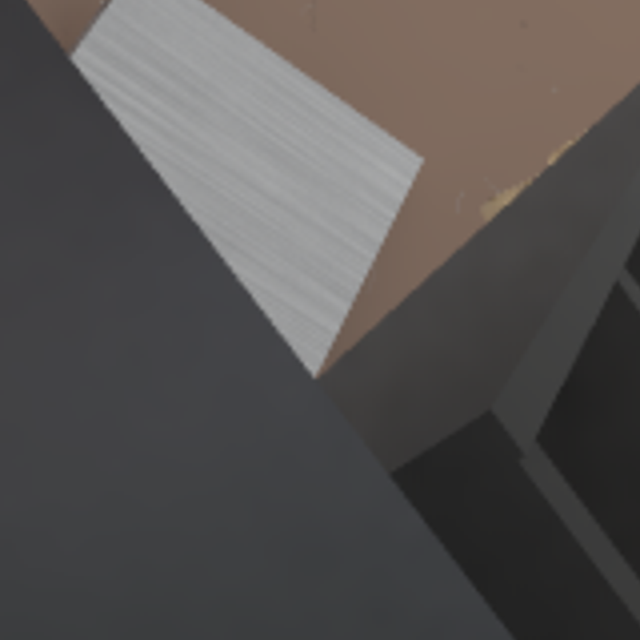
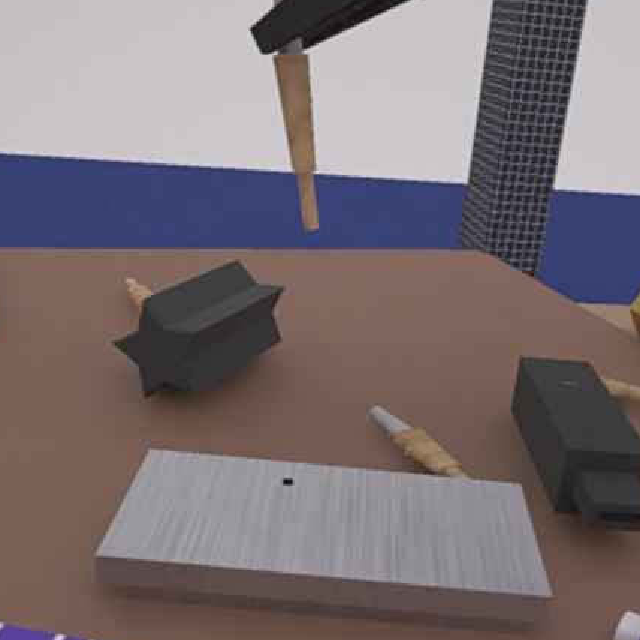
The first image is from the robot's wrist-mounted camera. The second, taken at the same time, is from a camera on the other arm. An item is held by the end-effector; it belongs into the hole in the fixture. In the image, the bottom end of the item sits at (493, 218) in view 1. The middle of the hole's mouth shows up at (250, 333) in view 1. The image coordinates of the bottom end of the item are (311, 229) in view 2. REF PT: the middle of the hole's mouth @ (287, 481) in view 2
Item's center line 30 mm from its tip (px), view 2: (293, 78)
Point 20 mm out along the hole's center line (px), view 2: (292, 406)
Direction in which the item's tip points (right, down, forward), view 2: [0.11, 0.94, 0.33]
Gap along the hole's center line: 62 mm
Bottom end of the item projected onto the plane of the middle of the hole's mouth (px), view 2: (293, 483)
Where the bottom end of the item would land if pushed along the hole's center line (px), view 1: (240, 341)
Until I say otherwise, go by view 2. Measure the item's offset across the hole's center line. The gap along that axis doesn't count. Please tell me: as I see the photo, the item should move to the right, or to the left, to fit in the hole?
To the left
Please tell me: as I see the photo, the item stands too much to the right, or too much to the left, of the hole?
Too much to the right
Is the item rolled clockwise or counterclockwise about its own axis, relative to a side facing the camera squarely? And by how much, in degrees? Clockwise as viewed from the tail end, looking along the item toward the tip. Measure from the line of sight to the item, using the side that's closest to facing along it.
Unclear from this view: probably between 31° clockwise and 6° counterclockwise. A closer look or another angle would help.
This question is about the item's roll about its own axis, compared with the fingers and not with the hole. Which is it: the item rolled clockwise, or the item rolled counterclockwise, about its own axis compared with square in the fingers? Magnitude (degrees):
Can't tell exactly from this view: somewhere between 18° clockwise and 15° counterclockwise. I'd look again from closer, or from another side.
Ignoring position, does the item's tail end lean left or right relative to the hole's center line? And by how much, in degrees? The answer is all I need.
Left, 11°
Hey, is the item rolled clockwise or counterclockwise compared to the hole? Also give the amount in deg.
Can't tell exactly from this view: somewhere between 38° clockwise and 5° clockwise. A closer look or another angle would help.
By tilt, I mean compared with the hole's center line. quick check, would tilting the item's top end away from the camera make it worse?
yes
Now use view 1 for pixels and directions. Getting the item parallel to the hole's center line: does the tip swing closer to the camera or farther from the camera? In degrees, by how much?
Farther, 14°
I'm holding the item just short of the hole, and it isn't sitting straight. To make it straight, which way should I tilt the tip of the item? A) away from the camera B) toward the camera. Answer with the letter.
A
